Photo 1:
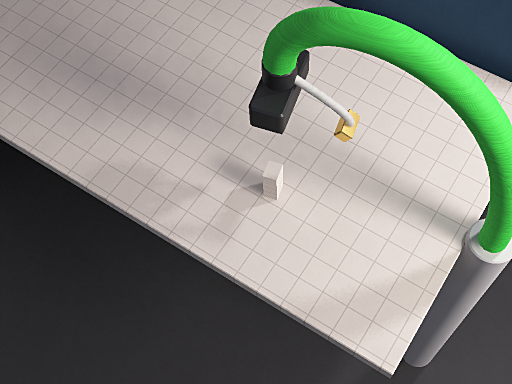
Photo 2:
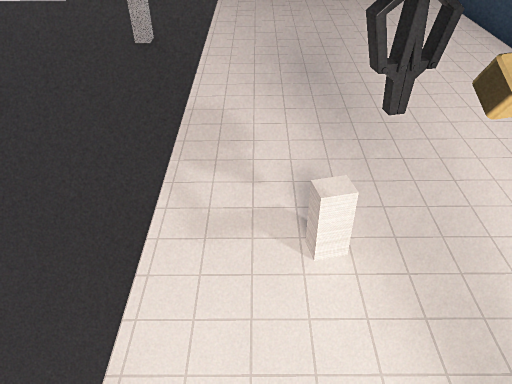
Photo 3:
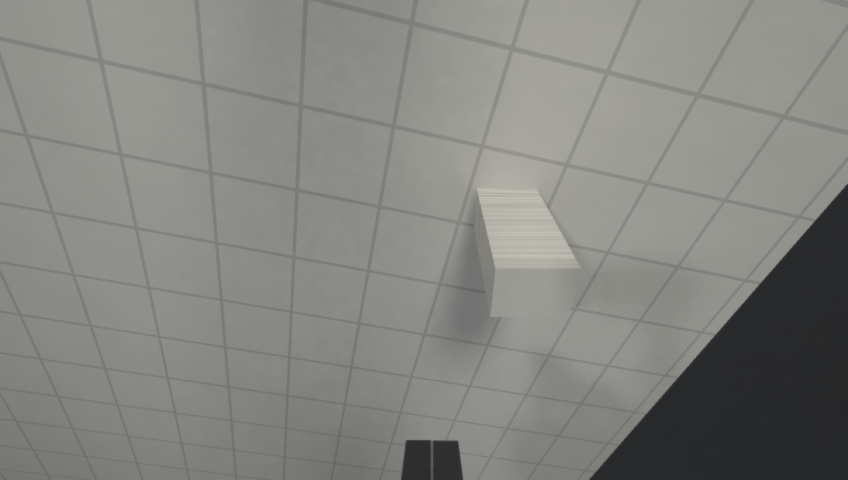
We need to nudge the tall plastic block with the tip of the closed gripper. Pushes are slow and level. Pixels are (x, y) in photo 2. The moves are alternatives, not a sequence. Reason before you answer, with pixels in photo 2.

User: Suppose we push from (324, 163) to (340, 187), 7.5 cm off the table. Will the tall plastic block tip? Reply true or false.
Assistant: Center of mass: (329, 219)
The push is 7.5 cm up, and the edge of the base is 1.5 cm past the center of mass.
Tipping takes table friction over about 0.2, and most tables have more.
Answer: true

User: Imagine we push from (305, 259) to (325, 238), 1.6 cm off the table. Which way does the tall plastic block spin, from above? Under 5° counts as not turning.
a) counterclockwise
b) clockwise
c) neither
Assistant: Center of mass: (329, 219)
The line of the push goes through the center of mass.
That leaves almost no lever to turn it.
Answer: c

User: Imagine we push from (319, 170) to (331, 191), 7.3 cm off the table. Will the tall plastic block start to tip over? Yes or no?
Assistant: Center of mass: (329, 219)
The push is 7.3 cm up, and the edge of the base is 1.4 cm past the center of mass.
Tipping takes table friction over about 0.2, and most tables have more.
Answer: Yes
